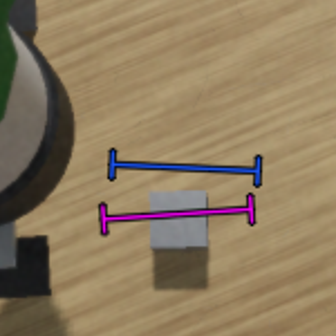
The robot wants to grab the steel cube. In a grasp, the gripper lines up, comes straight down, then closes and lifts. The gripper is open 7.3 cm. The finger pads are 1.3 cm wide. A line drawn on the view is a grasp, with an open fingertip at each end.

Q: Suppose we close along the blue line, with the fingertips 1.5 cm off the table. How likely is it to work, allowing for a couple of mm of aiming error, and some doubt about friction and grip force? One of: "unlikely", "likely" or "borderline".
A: unlikely
